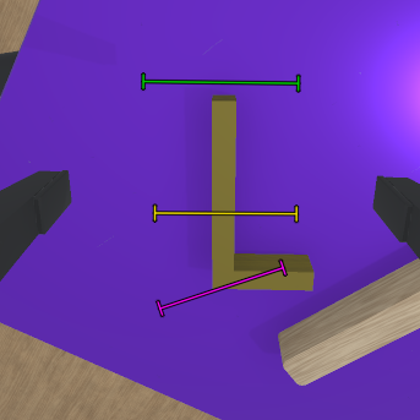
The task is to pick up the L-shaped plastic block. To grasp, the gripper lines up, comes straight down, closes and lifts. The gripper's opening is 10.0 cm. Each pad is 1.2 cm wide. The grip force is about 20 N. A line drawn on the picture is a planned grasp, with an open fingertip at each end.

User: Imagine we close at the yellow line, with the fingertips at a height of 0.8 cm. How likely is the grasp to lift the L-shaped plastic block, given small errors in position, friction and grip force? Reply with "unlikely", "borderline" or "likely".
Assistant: likely
